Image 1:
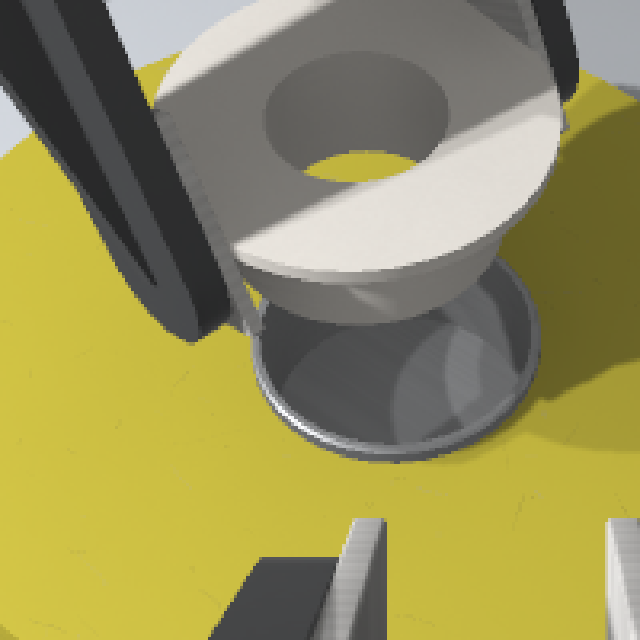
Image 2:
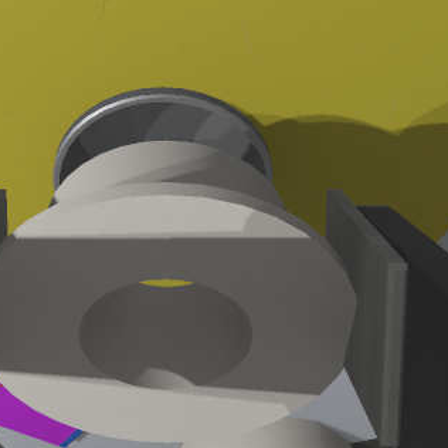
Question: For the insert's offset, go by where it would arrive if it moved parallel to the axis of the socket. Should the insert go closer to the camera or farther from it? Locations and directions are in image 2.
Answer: Farther
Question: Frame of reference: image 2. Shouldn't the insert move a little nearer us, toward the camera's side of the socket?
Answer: No
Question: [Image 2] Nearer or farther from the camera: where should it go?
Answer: farther
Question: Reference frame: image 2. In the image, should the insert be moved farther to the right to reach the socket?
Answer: No
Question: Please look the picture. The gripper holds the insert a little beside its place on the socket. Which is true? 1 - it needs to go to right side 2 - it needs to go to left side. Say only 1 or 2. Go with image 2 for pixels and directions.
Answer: 2
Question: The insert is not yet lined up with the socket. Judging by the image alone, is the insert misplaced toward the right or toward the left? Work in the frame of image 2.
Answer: Toward the right
